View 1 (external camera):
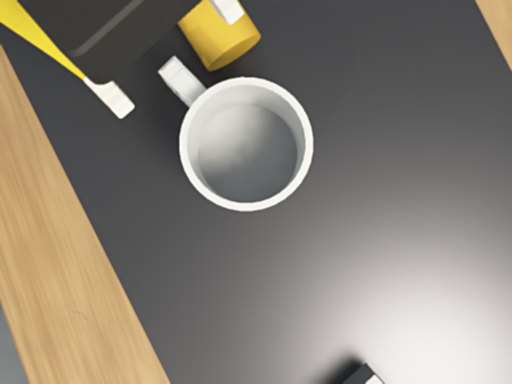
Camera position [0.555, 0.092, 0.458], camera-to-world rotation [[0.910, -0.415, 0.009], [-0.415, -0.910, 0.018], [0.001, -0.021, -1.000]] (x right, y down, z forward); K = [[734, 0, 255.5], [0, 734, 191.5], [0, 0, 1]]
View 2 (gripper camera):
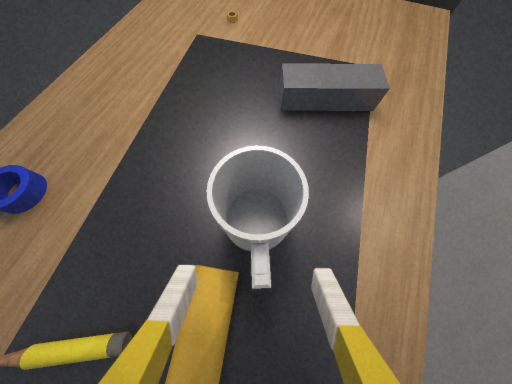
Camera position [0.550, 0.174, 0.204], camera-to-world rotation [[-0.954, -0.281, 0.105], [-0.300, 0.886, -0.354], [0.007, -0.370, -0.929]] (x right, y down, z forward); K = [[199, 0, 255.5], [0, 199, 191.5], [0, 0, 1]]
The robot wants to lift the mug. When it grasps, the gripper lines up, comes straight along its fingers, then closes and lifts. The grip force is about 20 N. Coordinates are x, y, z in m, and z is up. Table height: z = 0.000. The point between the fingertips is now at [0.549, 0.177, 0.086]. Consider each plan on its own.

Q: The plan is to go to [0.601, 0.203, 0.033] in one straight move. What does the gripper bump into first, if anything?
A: The mug

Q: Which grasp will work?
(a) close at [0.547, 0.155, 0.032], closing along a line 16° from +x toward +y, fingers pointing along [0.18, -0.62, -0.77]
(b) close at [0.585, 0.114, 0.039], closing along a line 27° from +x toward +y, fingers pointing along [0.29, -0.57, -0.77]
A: (a)

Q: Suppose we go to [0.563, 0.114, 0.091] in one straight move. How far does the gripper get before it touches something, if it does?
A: All the way
